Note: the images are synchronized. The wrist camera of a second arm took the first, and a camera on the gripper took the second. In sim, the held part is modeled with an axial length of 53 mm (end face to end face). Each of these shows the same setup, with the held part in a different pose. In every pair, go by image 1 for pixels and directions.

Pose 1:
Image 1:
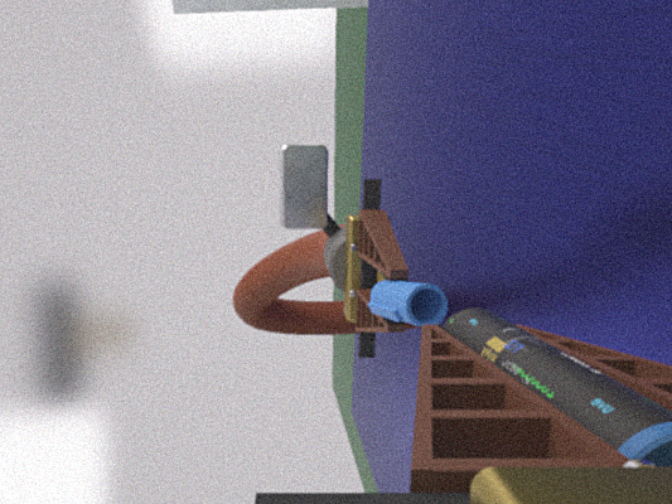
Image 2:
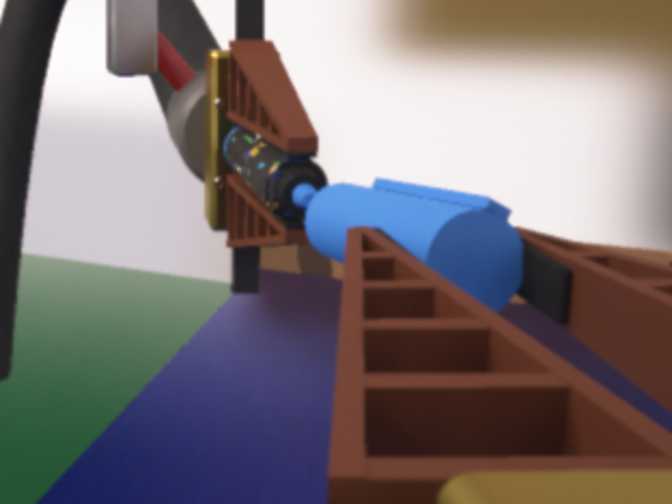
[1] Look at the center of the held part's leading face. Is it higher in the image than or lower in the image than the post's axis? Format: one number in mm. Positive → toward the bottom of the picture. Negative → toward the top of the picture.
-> 0
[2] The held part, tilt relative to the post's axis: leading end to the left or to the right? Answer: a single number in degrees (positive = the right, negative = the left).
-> 6
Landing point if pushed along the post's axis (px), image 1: (451, 324)
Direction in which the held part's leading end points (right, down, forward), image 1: [0.11, 0.02, -0.99]

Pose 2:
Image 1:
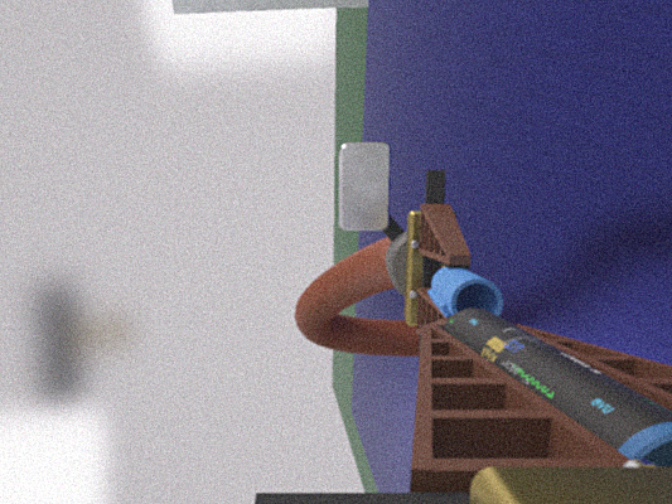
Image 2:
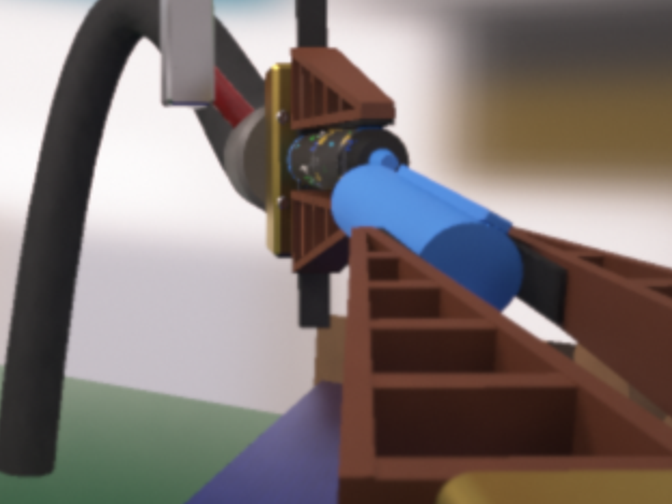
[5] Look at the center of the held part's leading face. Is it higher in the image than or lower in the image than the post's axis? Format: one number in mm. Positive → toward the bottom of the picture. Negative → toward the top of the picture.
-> -7
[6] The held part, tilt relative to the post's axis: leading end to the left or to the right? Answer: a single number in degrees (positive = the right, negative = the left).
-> -10
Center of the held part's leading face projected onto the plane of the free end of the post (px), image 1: (483, 306)
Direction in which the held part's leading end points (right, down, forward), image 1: [-0.18, 0.11, -0.98]

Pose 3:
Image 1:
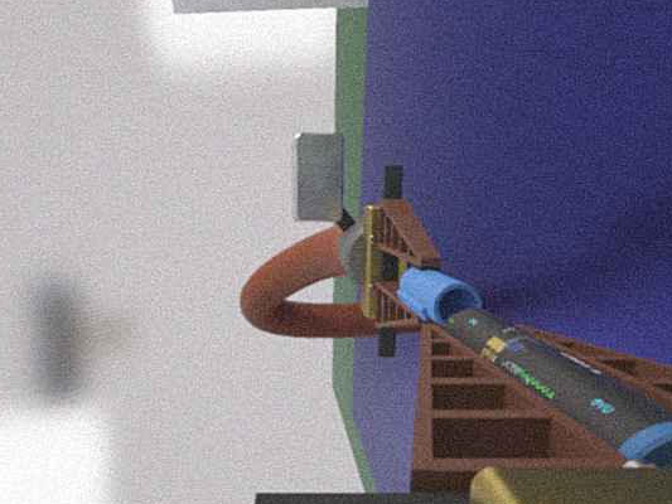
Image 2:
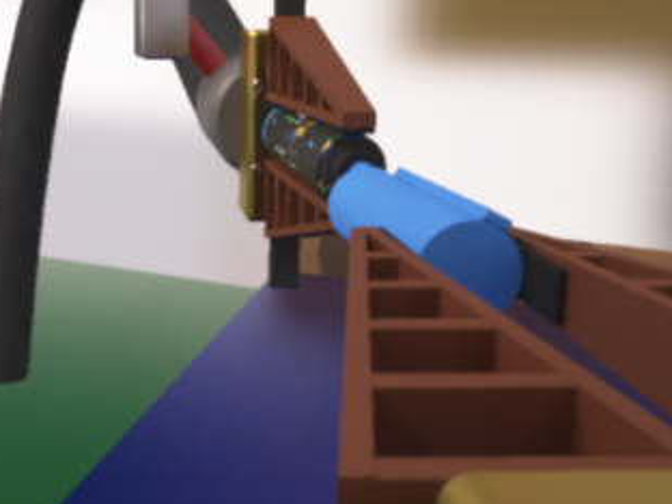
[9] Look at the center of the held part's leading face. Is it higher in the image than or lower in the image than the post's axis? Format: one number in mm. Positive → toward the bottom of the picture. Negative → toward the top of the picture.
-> -4
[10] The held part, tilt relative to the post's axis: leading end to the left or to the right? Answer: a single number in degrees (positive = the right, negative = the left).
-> 0
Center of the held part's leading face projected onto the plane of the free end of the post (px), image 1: (468, 313)
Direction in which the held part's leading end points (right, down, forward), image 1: [0.00, 0.15, -0.99]

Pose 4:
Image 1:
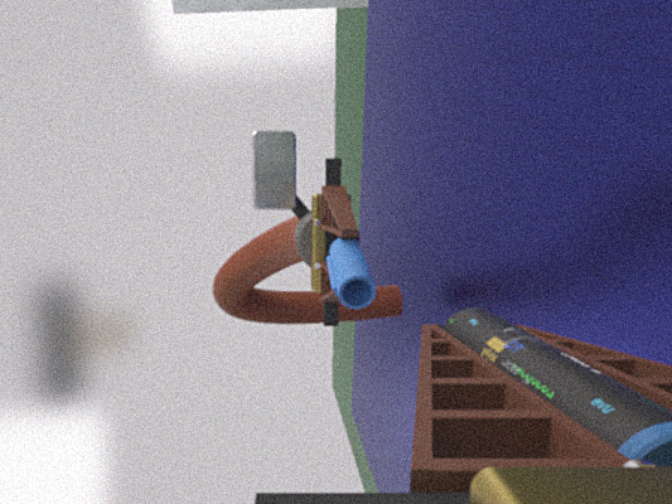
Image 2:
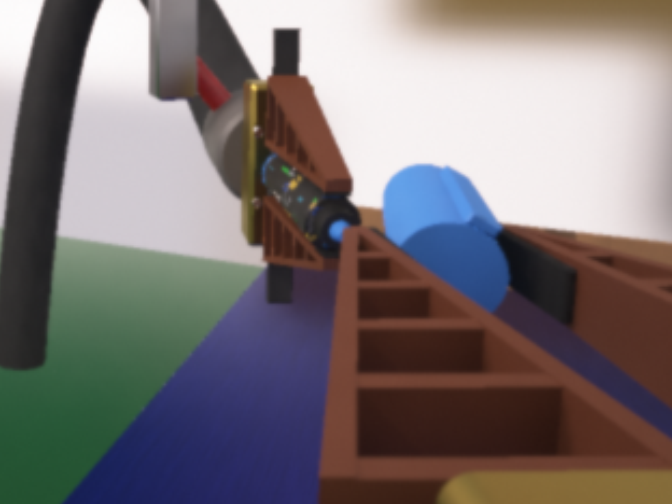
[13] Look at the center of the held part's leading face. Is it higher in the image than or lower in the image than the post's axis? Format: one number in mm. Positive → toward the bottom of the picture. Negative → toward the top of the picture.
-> 0
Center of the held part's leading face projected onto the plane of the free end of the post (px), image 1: (380, 325)
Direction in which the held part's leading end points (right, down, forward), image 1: [0.00, 0.45, -0.89]
